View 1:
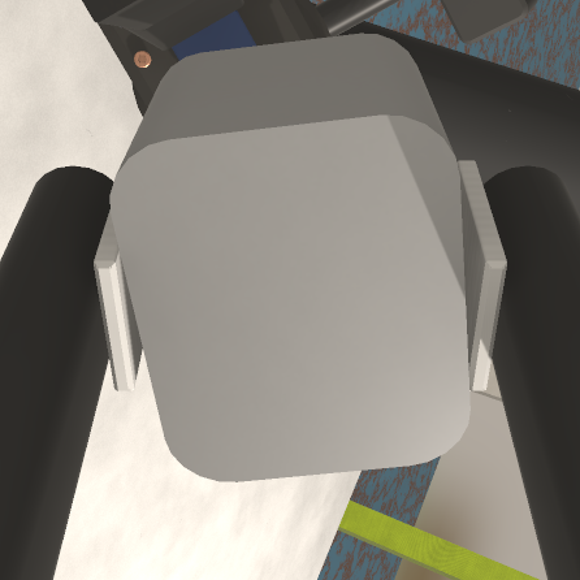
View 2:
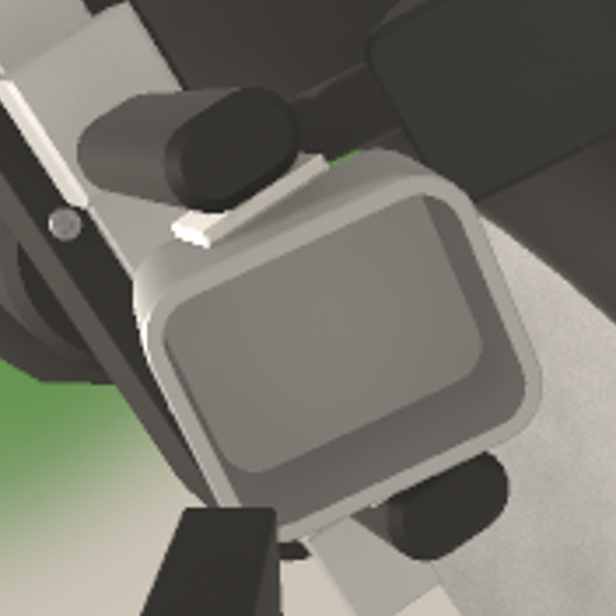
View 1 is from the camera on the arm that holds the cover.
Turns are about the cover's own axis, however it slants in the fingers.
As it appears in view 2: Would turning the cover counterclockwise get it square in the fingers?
Yes
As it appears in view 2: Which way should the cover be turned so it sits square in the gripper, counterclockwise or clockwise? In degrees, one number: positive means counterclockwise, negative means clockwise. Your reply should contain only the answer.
+7
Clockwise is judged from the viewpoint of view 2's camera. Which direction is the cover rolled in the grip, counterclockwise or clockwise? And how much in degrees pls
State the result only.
Clockwise, 7°
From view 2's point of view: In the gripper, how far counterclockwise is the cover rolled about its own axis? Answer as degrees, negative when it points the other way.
-7
